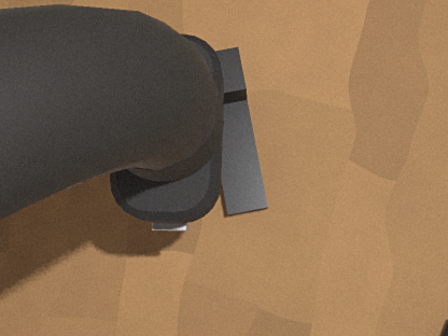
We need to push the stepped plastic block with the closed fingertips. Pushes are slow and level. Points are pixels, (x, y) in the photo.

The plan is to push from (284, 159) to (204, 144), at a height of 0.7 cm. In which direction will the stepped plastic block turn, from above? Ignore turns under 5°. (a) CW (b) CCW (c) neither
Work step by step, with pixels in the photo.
In the photo, it goes mostly left.
The center of mass is at (229, 114).
The push's line passes below the center of mass.
Pushing left, below the center of mass, turns it clockwise.
Answer: a
